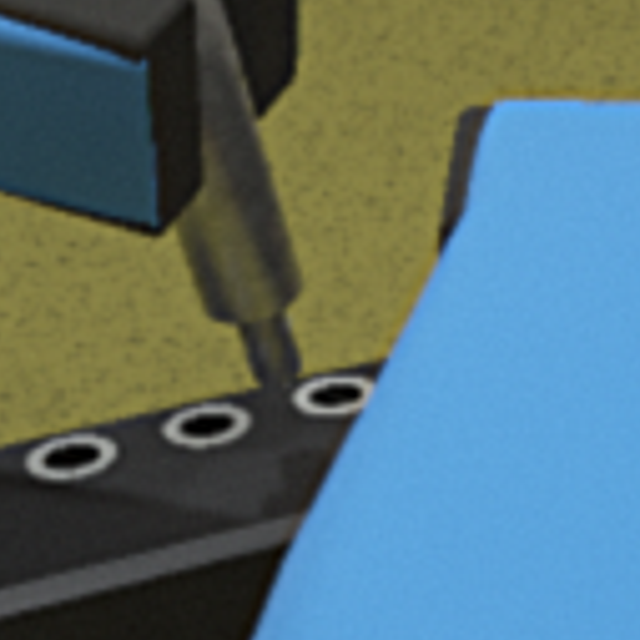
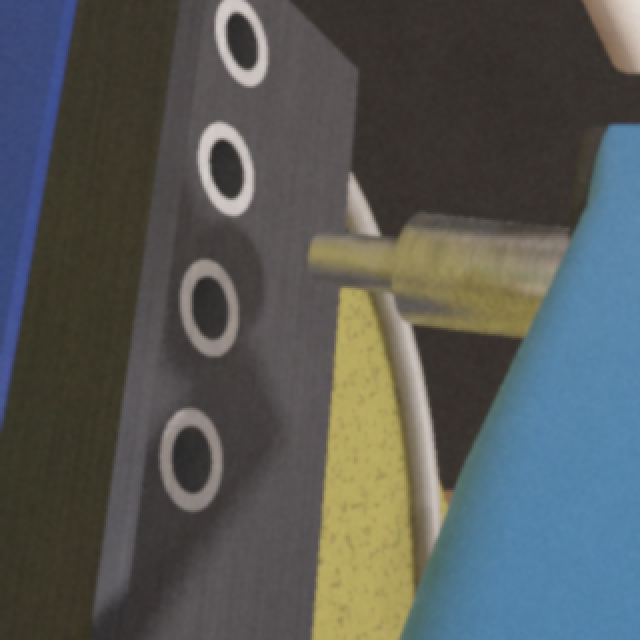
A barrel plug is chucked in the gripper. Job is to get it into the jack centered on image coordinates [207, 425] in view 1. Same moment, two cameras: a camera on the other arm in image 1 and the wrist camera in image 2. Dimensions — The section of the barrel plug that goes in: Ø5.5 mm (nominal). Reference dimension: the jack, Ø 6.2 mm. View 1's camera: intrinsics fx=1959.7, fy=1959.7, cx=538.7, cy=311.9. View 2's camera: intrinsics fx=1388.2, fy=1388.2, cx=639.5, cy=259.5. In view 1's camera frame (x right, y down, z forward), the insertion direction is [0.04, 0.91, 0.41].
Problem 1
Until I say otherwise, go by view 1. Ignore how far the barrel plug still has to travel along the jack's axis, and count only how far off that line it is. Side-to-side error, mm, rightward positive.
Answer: 8.2 mm
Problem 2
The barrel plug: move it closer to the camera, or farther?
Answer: Farther
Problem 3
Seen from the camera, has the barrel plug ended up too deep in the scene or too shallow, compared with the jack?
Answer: Too shallow
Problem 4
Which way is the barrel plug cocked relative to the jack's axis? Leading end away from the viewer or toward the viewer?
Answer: Away
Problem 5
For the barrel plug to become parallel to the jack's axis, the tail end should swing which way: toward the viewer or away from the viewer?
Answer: Away
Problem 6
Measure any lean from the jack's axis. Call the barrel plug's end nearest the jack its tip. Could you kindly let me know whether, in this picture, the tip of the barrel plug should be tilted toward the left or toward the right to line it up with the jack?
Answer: The tip should be tilted toward the left.
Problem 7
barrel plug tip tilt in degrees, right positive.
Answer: 10
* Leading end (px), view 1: (279, 377)
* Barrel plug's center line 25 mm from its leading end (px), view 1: (215, 176)
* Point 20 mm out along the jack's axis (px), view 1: (185, 254)
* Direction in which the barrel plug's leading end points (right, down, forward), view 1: [0.18, 0.80, 0.57]
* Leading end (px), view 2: (314, 256)
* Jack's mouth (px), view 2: (210, 308)
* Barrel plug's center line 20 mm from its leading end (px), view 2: (503, 278)
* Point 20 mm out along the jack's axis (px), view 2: (400, 281)
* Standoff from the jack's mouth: 6.8 mm
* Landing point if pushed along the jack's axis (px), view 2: (254, 265)
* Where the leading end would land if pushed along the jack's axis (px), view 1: (286, 434)
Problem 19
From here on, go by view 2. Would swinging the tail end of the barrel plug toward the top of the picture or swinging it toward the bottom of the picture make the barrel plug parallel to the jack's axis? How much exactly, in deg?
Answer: Up, 14°
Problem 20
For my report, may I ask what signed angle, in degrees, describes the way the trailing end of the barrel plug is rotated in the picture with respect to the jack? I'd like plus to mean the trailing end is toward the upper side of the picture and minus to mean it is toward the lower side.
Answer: -14°
